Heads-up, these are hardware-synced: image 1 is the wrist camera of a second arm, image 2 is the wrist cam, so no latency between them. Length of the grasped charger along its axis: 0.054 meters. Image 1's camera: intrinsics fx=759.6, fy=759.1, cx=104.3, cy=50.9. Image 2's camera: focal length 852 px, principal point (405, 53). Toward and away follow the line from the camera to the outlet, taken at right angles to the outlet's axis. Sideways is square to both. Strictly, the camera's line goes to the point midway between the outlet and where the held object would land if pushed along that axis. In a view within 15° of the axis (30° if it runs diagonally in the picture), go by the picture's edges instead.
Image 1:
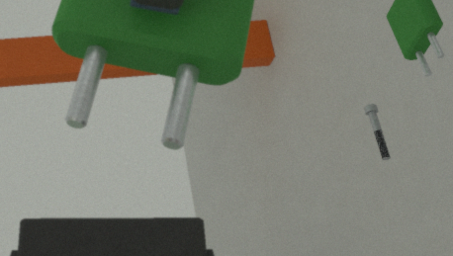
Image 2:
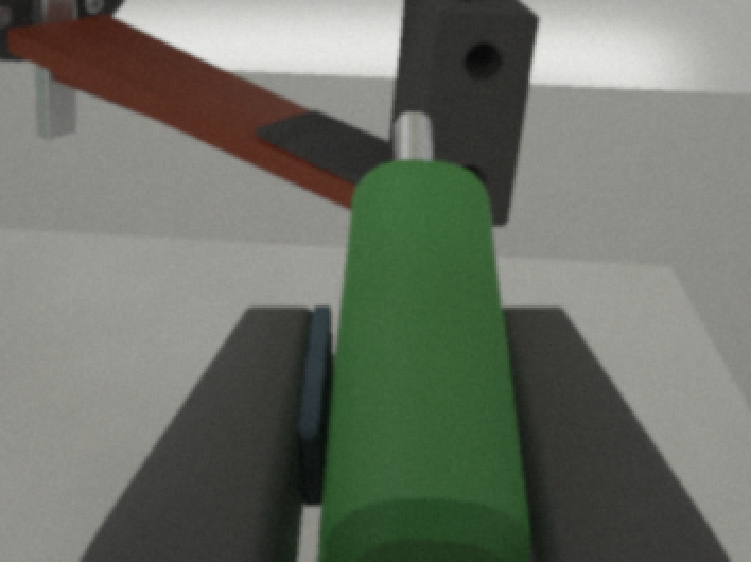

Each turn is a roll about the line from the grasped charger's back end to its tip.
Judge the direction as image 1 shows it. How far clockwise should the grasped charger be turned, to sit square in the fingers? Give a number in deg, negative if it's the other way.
7
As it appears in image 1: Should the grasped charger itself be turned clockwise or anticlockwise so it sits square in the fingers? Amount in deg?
Clockwise, 7°
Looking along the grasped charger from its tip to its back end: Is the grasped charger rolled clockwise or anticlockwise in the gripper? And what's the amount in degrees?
Anticlockwise, 7°
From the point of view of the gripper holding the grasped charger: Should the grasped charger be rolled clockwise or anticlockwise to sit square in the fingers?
Anticlockwise
